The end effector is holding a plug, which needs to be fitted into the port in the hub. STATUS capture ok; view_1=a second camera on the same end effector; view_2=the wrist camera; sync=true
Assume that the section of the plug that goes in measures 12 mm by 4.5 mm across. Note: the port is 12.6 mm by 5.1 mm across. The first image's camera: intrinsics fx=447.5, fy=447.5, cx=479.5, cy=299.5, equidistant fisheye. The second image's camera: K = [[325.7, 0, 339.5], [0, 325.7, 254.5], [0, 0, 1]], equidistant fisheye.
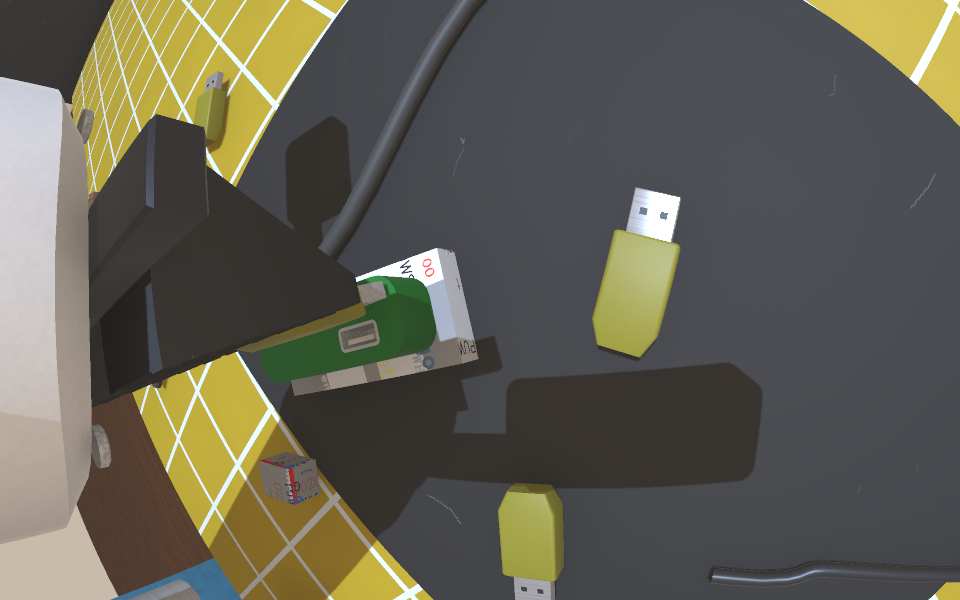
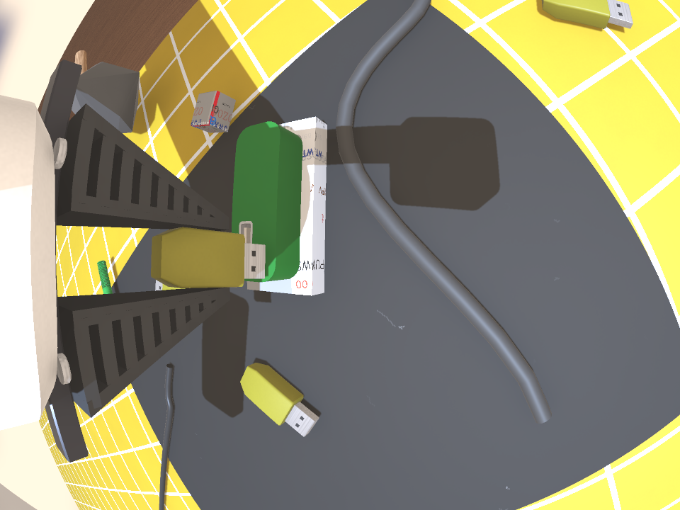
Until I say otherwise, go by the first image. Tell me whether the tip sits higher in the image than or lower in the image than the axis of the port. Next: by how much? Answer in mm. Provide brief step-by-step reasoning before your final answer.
Tip at (368, 295), port at (358, 336)
Gap along the axis ≈ 1.9 mm
Pushed straight in, it lands at (372, 295)
Its miss has a component of 40.4 px toward the top of the picture
Scale that way ≈ 3.71 px/mm
Offset = 40.4 / 3.71 = 10.9 mm
Final answer: higher, 10.9 mm
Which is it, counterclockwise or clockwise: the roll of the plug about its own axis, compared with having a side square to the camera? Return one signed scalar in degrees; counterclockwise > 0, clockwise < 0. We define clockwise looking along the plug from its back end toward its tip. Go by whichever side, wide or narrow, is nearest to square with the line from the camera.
+7
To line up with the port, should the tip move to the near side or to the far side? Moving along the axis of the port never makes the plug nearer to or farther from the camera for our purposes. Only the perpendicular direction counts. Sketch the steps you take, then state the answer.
The first image: tip at (368, 295), port at (358, 336)
The second image: tip at (261, 261), port at (245, 240)
Let g be the gap along the axis, d the offset away from the first image's camera, and s the offset downward in the first image
s ≈ -10.9 mm
In the first image it looks -3.8 mm out along the axis: 0.66 g + 0.75 d + 0.05 s = -3.8
In the second image it looks 7.5 mm across the axis (down is positive): -0.99 d - 0.14 s = 7.5
Solving: g = 1.9 mm, d = -6.0 mm
Final answer: far side
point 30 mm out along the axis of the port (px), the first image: (272, 345)
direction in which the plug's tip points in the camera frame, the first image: [0.43, -0.16, 0.89]
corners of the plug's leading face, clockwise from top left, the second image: (257, 245), (265, 244), (265, 278), (256, 278)
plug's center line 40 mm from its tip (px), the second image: (159, 256)
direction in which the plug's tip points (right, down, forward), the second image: [0.55, 0.05, 0.83]
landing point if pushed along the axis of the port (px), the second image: (264, 261)
